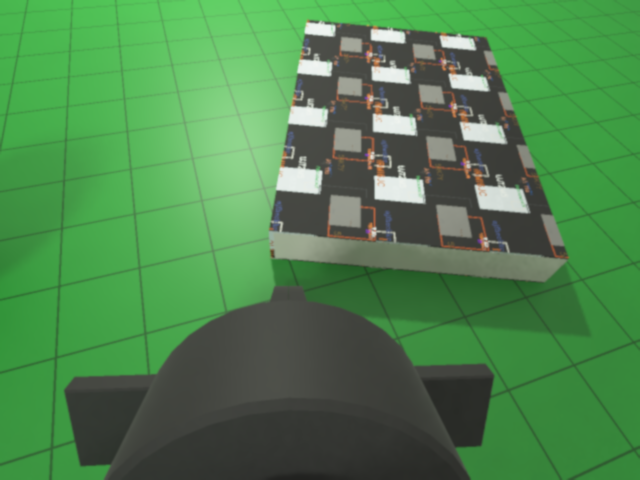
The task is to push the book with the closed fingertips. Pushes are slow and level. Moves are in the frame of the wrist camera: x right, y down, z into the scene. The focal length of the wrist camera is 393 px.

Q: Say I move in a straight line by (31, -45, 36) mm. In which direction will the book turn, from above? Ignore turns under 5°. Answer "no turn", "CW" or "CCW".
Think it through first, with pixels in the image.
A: The push goes from (288, 292) to (352, 199).
In the image, it goes mostly up.
The center of mass is at (401, 124). Projected to the push's height, it's at (399, 132).
The push's line passes through the center of mass.
Pushing up, through the center of mass, slides it with almost no turn.
Answer: no turn

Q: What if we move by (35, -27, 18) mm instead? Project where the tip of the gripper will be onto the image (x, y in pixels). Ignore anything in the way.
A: (361, 232)
